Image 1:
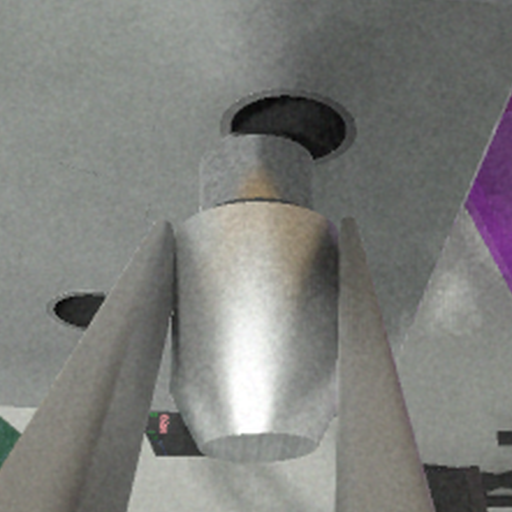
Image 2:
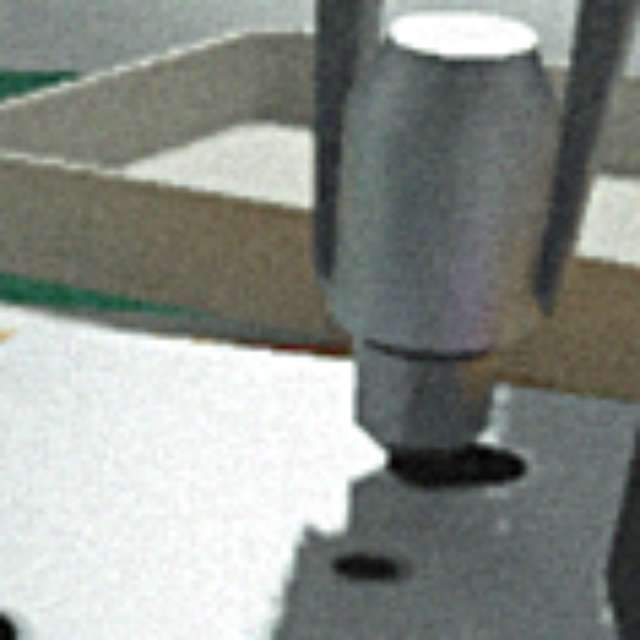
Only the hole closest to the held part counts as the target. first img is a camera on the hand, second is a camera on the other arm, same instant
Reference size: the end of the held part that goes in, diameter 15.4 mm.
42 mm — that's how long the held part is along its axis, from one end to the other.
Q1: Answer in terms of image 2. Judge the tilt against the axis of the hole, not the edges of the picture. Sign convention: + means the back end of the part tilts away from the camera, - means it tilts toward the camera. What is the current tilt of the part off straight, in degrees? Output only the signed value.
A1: -3
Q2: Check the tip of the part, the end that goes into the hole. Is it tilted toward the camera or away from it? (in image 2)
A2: Away from it
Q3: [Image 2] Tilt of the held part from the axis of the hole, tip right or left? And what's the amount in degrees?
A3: left, 2°
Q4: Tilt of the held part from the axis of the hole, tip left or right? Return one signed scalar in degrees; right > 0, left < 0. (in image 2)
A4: -2
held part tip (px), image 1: (257, 149)
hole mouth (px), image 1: (288, 130)
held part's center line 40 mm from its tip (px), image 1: (259, 433)
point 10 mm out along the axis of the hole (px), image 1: (286, 191)
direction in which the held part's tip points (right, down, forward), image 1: [-0.05, -0.90, 0.44]
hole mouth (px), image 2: (455, 464)
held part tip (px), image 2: (416, 440)
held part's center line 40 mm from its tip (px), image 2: (459, 53)
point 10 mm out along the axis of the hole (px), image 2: (463, 373)
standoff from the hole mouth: 0.003 m
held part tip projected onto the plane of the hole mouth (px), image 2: (415, 463)
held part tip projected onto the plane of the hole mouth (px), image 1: (258, 134)
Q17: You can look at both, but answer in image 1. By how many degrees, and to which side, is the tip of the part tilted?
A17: 2° to the left
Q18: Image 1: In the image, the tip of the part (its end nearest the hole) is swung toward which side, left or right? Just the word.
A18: left
